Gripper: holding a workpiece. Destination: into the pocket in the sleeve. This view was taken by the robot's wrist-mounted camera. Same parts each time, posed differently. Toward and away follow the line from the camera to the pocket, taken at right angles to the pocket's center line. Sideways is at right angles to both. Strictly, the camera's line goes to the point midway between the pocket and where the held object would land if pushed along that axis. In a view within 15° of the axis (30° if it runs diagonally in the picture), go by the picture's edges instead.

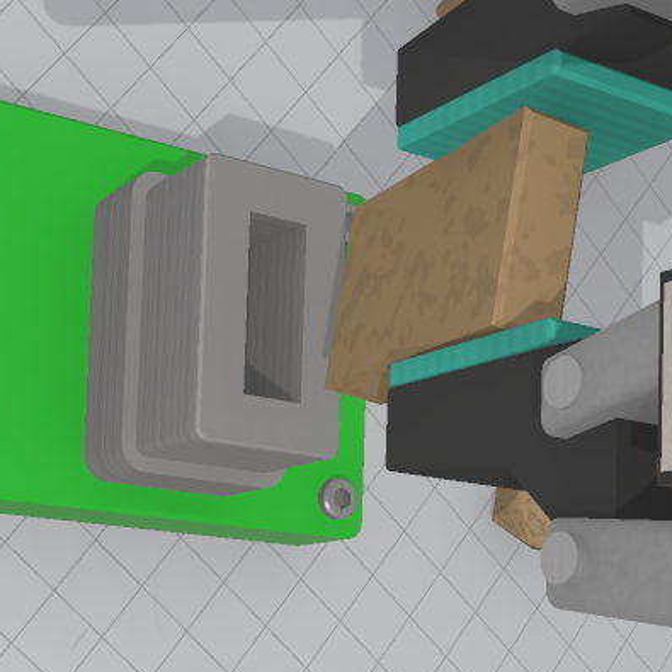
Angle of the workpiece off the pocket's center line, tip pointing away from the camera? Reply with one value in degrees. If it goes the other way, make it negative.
8
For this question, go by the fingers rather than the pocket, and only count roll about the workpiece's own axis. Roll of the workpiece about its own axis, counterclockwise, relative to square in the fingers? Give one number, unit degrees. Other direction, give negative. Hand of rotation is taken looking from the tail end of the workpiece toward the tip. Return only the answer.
-8
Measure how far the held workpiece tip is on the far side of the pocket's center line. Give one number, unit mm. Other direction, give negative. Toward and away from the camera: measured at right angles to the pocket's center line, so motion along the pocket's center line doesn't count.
3.0

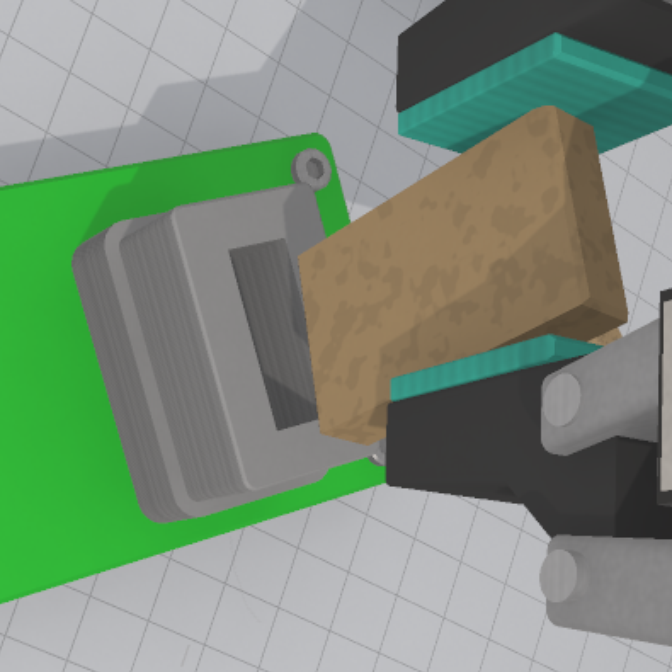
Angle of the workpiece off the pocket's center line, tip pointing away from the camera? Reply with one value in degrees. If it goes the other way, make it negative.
-18
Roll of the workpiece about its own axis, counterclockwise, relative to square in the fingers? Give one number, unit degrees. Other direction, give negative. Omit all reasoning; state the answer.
-2
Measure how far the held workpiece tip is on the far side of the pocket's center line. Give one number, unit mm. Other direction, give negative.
-3.9

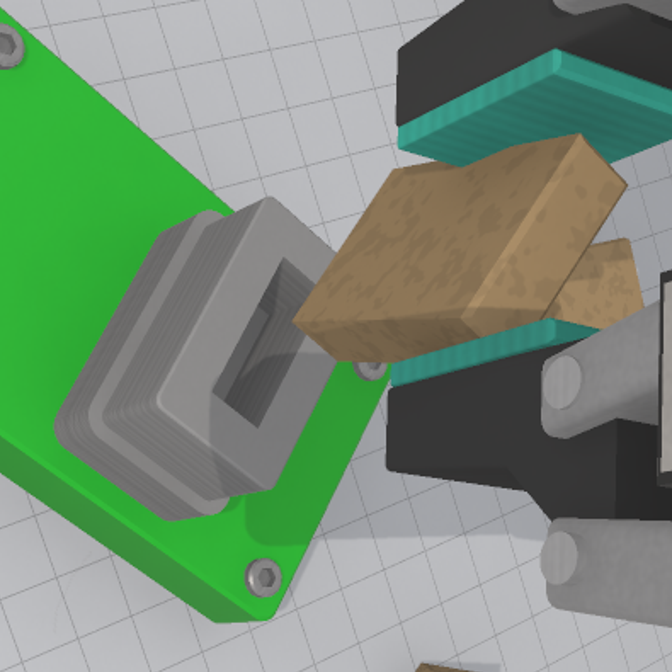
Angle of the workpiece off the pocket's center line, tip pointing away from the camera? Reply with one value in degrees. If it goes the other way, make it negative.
11
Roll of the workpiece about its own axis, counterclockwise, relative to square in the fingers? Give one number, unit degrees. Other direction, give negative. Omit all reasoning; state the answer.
-29
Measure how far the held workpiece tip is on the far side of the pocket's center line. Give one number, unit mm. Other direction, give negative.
-3.6

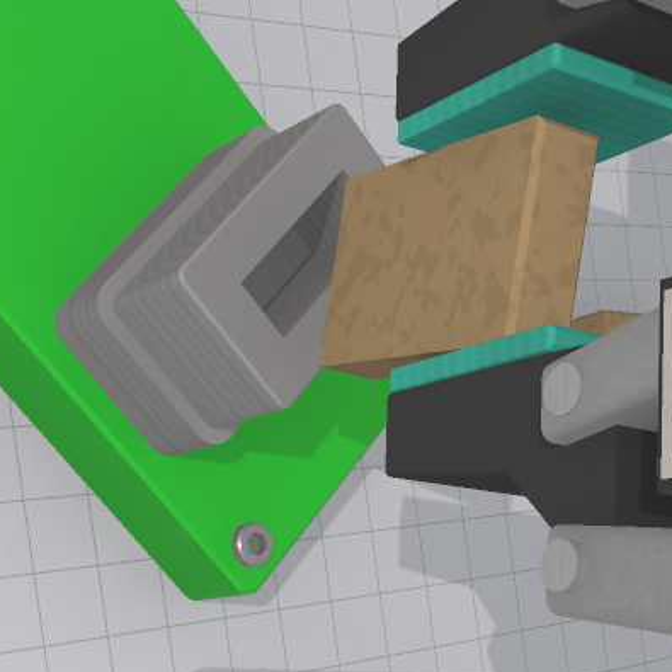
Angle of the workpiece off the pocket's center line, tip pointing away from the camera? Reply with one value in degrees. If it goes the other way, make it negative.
10
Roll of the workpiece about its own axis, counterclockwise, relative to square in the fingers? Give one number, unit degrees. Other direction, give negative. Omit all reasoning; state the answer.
-4

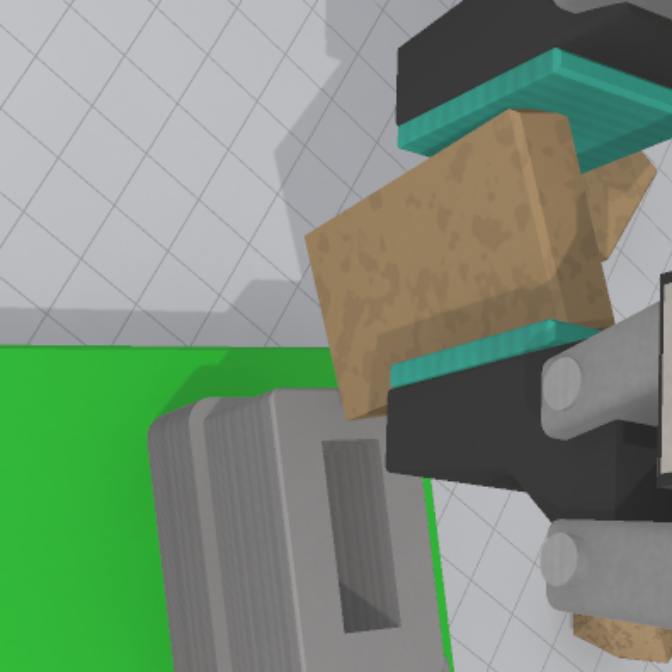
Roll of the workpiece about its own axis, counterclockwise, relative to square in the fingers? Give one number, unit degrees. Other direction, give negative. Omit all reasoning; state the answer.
14

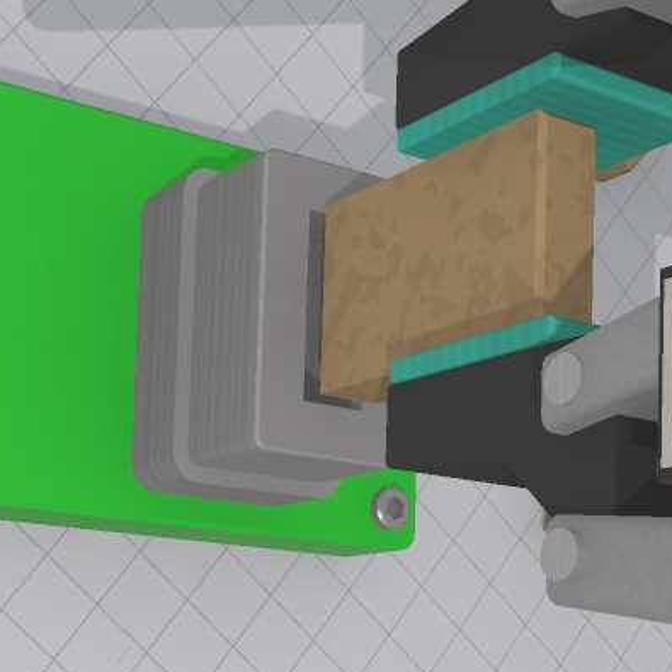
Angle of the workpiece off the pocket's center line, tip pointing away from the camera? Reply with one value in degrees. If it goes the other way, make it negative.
0
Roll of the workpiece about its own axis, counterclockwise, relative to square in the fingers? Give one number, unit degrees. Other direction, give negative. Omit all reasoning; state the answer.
0
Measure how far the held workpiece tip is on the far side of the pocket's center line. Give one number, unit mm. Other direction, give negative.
0.0

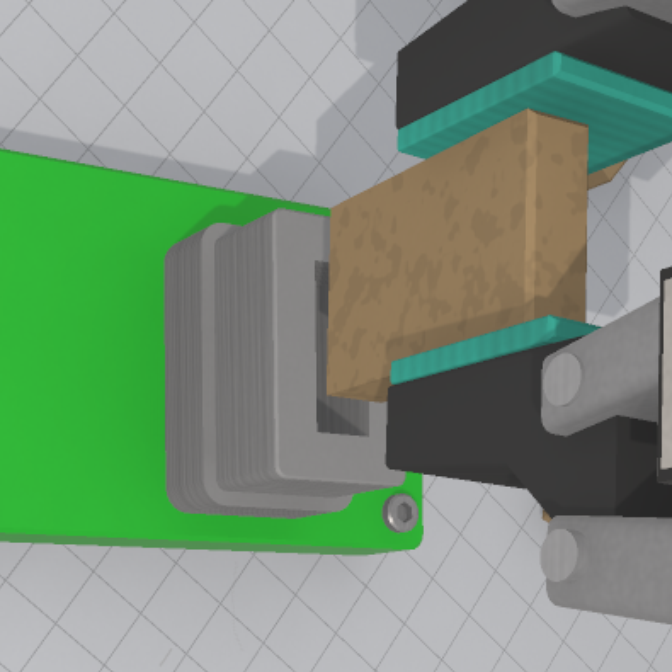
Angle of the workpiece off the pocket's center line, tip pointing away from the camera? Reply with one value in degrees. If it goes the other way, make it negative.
2
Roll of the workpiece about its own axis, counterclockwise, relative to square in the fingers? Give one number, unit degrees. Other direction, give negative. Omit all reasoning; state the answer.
1
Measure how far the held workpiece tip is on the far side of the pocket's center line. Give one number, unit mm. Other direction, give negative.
-11.2

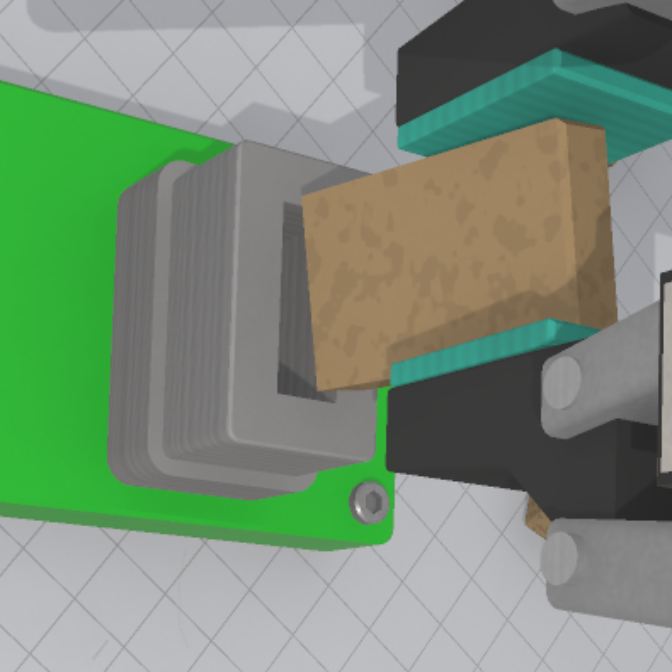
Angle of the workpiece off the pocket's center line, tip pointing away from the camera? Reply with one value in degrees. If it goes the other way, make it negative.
-8
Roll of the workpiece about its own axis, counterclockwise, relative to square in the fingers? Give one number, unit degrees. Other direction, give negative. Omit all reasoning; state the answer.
10
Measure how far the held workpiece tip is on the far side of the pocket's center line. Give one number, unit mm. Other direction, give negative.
0.0
